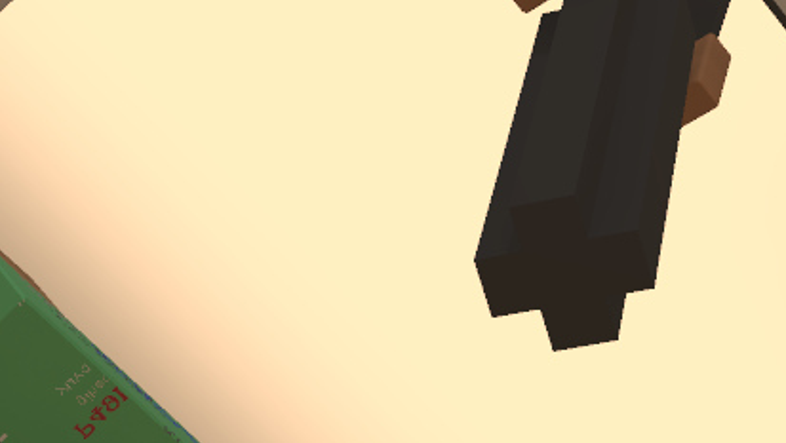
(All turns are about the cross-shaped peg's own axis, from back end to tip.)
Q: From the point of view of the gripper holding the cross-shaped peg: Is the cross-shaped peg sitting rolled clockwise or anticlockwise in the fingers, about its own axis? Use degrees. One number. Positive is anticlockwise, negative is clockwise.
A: 22

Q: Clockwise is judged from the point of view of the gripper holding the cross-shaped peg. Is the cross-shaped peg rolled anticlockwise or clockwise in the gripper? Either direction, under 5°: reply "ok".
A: Anticlockwise

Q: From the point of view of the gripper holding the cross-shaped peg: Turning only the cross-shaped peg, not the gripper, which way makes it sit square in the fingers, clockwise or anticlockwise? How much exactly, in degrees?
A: 22° clockwise

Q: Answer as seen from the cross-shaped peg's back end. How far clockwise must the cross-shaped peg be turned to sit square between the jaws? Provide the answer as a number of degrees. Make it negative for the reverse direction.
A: 22
